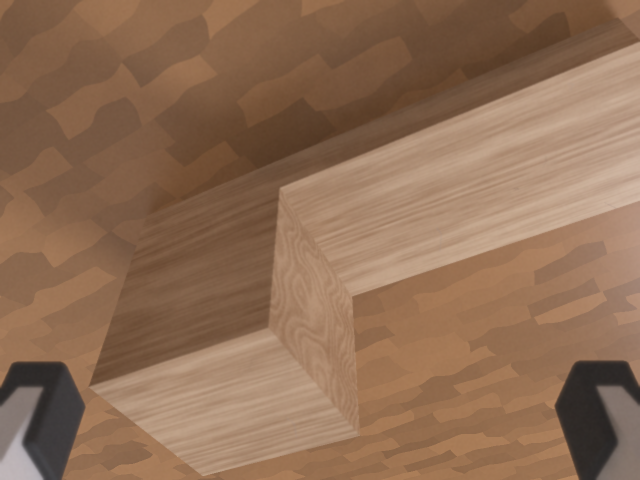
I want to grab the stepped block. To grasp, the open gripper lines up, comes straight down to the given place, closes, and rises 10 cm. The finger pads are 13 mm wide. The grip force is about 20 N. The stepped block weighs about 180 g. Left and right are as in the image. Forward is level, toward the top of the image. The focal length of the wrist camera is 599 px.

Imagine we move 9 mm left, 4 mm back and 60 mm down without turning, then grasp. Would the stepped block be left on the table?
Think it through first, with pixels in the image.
Open fingertips: (112, 211) and (459, 211)
Their height above the table: 34 mm
Way in: clear.
The fingers overlap it by 37 mm from their tips.
They only catch its edge, so the first finger pushes it aside.
Answer: Yes

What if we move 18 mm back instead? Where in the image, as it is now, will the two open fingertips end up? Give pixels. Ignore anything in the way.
(99, 433) and (540, 432)

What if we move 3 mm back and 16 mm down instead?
(103, 329) and (536, 328)

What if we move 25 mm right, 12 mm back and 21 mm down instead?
(221, 338) and (625, 338)

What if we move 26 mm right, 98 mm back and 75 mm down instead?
(263, 370) and (503, 369)
